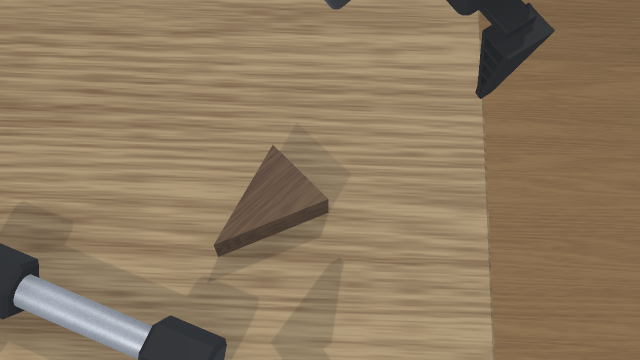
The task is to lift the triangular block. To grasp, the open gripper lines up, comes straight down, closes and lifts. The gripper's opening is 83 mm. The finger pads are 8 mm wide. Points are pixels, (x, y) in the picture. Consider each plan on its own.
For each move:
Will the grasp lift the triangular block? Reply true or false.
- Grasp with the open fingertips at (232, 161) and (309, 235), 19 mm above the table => true
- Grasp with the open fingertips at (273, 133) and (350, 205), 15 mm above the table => false
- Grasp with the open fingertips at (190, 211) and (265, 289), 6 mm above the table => true
